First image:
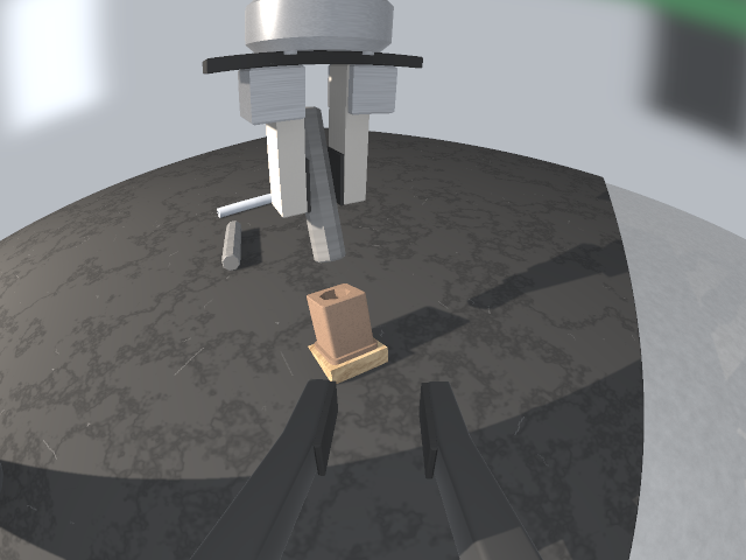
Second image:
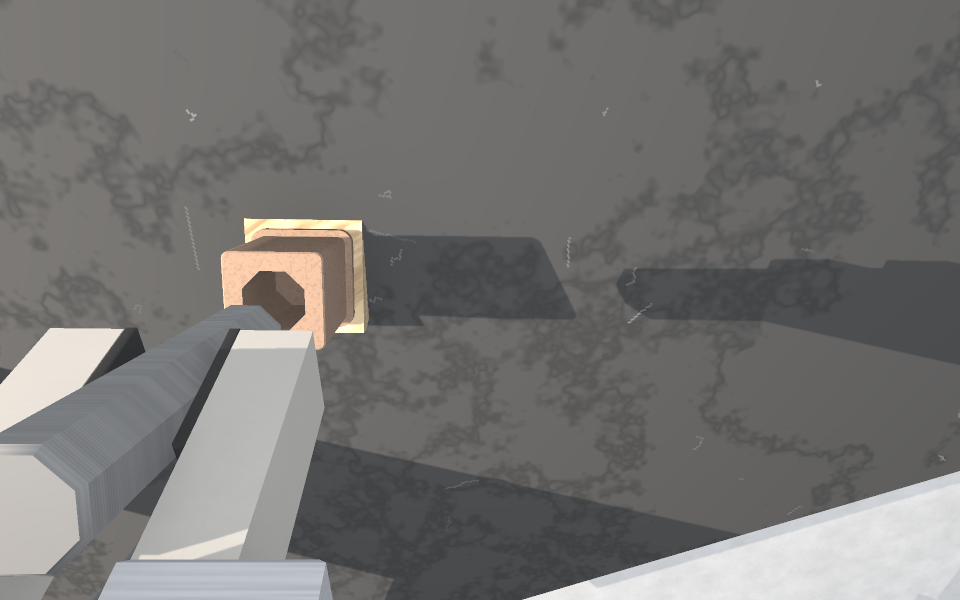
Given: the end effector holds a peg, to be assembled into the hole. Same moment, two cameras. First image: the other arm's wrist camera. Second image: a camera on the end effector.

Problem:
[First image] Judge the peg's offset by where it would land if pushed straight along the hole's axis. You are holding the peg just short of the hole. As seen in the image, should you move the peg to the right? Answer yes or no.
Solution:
No
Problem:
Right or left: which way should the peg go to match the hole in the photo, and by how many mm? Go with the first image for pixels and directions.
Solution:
Left, 1.2 mm
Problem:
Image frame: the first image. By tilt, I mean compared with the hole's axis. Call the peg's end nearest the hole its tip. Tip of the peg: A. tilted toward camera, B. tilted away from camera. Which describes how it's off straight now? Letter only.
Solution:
A
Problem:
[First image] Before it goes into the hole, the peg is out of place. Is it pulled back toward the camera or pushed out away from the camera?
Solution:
Pulled back
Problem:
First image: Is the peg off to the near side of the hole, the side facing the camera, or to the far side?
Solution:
near
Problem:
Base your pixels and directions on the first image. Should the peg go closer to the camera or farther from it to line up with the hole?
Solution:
Farther
